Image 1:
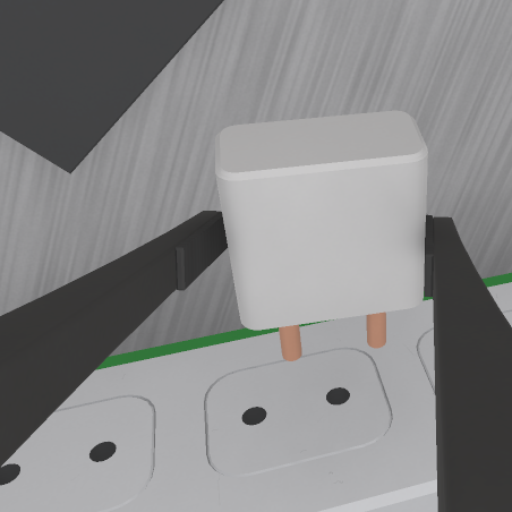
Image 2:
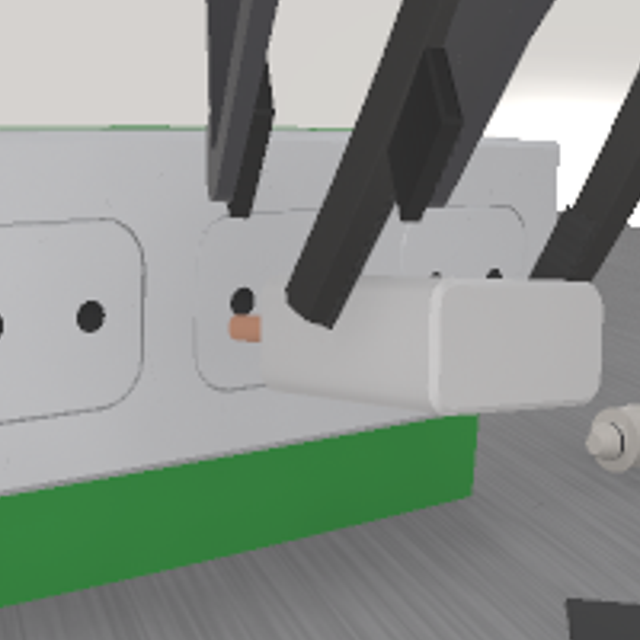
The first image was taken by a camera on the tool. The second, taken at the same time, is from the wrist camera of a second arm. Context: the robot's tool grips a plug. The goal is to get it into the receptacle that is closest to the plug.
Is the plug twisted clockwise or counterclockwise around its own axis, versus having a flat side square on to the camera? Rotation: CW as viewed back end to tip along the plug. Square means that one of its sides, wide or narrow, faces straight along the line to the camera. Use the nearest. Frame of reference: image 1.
counterclockwise

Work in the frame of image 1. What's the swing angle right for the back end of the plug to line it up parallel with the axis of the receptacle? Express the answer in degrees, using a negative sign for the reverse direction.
-2

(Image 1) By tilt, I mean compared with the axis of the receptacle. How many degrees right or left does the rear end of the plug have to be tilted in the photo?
2° left.

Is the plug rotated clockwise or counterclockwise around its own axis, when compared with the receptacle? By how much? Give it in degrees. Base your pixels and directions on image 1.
clockwise, 4°

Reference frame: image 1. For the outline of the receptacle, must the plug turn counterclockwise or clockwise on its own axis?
counterclockwise

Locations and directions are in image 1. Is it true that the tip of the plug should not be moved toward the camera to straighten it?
No

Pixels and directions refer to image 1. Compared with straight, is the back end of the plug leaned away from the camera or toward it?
Toward the camera

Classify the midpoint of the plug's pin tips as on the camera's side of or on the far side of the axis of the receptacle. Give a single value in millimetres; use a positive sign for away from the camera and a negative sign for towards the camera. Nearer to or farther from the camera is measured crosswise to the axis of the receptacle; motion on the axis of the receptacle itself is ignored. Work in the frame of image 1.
3

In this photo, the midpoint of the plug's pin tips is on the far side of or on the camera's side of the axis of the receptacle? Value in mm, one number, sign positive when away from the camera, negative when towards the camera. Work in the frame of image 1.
3

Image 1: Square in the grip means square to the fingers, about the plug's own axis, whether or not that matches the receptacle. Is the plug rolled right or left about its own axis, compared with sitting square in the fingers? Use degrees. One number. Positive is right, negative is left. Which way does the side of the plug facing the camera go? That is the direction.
14
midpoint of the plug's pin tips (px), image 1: (334, 348)
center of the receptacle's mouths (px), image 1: (296, 405)
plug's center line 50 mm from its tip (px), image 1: (322, 162)
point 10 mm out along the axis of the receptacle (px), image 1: (291, 372)
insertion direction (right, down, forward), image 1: [0.04, 0.87, 0.49]
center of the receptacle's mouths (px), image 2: (282, 298)
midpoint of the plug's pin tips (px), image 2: (280, 326)
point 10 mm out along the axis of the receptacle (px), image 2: (319, 306)
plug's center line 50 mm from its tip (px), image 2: (500, 343)
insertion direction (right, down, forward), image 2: [-0.49, -0.22, 0.84]
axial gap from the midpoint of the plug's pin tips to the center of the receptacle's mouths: 12 mm
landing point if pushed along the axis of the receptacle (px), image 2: (238, 316)
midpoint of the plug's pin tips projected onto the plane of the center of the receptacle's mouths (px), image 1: (339, 387)
